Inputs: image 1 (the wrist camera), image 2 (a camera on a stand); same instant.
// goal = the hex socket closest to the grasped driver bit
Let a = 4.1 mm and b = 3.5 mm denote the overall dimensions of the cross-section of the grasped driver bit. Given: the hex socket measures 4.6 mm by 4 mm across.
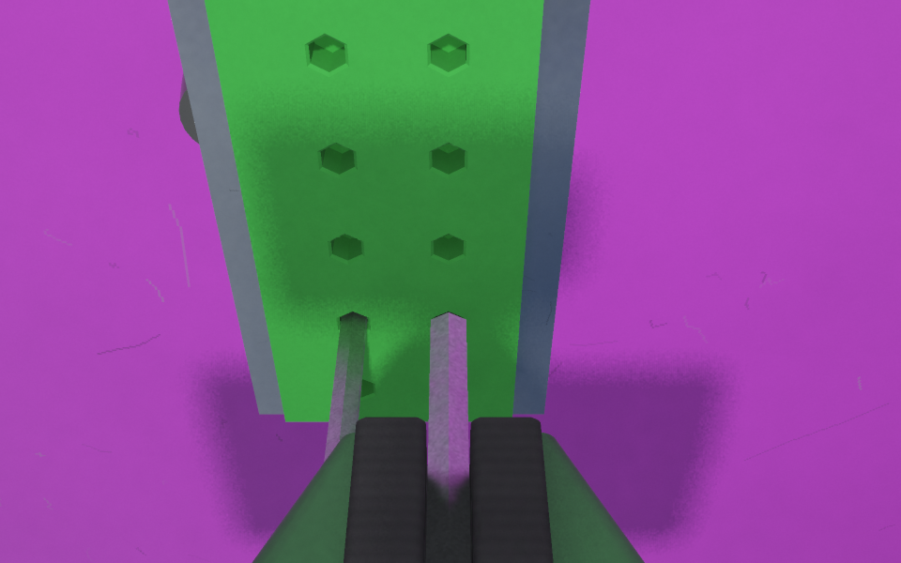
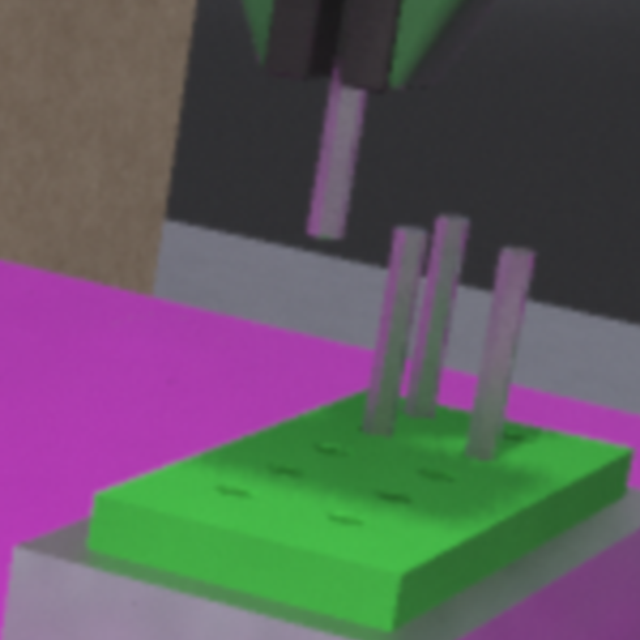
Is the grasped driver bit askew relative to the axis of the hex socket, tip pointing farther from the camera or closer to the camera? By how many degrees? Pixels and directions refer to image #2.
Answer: 0 degrees
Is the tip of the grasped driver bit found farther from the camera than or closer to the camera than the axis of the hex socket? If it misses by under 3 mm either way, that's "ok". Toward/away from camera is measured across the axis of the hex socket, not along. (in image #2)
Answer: ok
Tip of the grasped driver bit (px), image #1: [448, 325]
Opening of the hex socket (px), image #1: [448, 160]
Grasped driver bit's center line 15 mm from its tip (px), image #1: [448, 446]
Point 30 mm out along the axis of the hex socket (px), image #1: [448, 338]
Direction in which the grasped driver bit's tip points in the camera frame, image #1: [0.00, -0.68, 0.73]
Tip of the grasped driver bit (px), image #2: [324, 236]
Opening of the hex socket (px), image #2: [286, 469]
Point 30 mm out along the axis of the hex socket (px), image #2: [327, 220]
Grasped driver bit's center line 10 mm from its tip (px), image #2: [338, 150]
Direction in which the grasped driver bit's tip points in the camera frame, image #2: [-0.10, 0.95, 0.30]
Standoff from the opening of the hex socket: 28.1 mm
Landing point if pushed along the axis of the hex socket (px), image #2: [286, 469]
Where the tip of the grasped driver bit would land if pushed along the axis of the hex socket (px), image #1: [448, 161]
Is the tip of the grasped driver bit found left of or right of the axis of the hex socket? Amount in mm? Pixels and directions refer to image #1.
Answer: 0.0 mm
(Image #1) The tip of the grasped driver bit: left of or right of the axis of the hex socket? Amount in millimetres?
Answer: 0.0 mm
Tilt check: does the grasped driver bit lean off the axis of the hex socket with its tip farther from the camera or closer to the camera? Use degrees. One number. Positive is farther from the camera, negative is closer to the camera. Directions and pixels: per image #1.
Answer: 0
